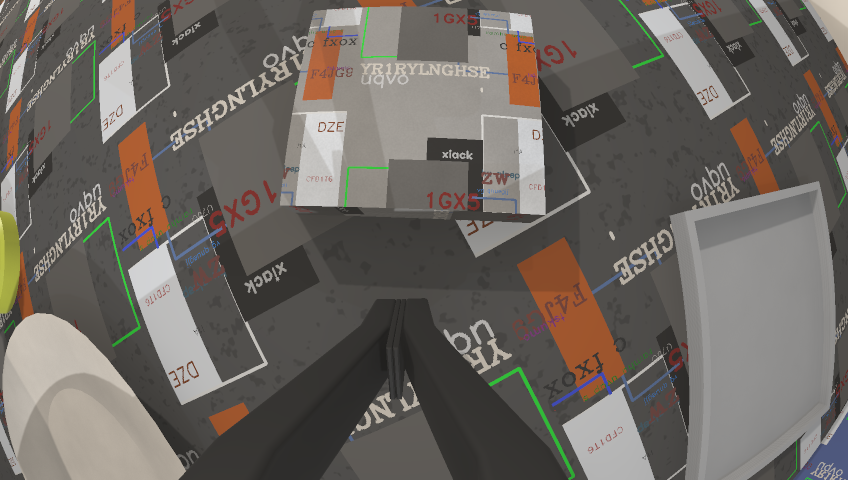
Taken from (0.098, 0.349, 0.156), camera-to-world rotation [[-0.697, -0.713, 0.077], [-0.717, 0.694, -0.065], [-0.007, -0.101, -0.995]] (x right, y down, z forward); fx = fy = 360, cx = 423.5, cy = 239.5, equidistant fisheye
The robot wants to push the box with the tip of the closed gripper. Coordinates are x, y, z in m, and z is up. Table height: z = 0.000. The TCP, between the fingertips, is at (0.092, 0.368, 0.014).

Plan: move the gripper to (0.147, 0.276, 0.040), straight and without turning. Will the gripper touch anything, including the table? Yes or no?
No

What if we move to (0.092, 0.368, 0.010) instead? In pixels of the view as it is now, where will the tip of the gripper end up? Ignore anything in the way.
(403, 319)
